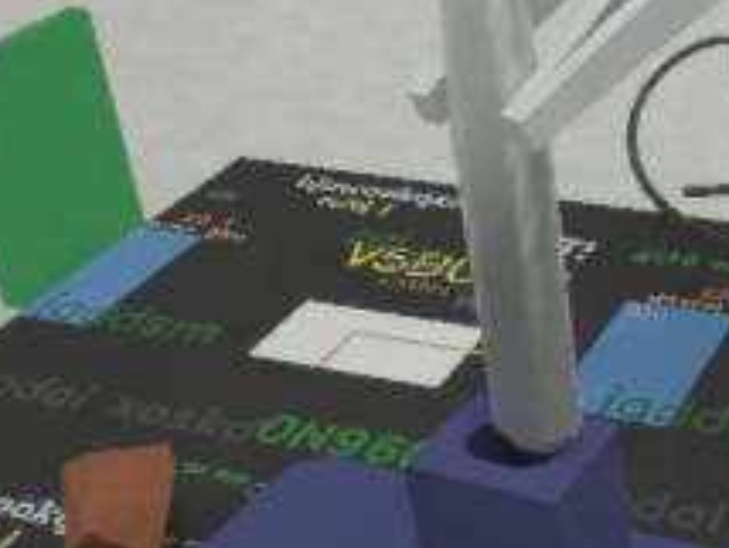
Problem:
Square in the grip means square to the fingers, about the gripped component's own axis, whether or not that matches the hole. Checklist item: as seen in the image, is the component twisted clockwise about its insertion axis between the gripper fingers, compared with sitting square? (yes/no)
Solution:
No
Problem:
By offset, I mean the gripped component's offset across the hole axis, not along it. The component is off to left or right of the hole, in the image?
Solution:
Right
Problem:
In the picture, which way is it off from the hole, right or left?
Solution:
right
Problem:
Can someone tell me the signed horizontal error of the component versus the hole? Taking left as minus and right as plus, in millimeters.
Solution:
+4.7 mm
